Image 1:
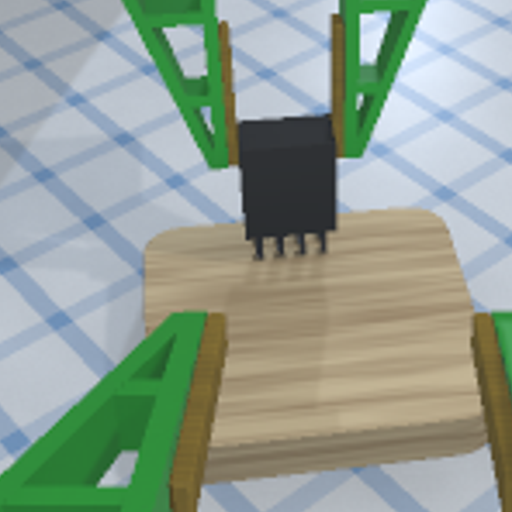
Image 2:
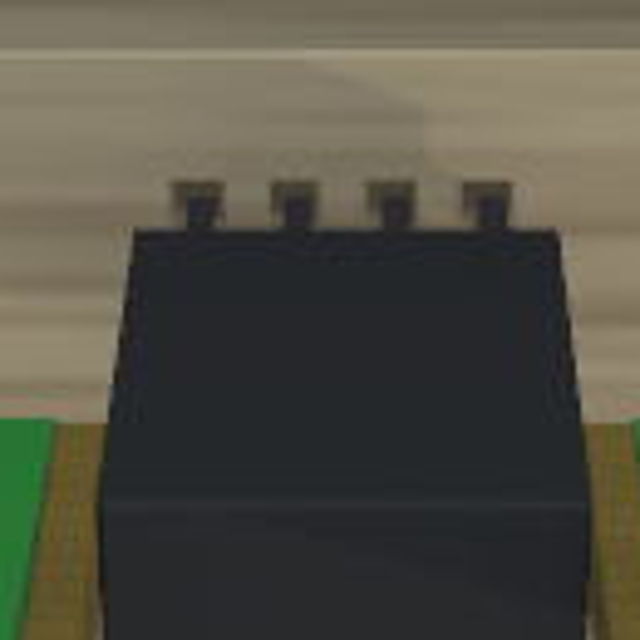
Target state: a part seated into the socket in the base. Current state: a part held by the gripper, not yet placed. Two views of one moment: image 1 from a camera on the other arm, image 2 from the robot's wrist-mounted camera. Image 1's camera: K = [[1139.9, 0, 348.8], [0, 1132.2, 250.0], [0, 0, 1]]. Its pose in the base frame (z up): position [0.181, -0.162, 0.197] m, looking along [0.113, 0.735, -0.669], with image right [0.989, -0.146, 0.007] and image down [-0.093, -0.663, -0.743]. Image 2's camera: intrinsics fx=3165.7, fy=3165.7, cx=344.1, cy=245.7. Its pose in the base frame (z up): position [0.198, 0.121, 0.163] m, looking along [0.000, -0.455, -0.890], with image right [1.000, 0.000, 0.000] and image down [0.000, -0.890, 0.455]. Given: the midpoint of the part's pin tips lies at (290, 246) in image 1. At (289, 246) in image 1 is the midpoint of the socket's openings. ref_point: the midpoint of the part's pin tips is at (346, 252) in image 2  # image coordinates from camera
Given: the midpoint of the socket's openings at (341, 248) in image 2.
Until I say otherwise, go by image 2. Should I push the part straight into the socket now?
Yes. It's lined up and straight, so guide it straight in.
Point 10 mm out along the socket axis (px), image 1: (288, 215)
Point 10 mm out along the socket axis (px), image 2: (341, 338)
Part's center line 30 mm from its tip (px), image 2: (344, 556)
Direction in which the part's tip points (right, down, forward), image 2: [0.00, -0.45, 0.89]
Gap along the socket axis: 0.2 mm
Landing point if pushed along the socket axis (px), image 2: (346, 251)
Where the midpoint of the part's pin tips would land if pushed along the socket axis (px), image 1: (290, 247)
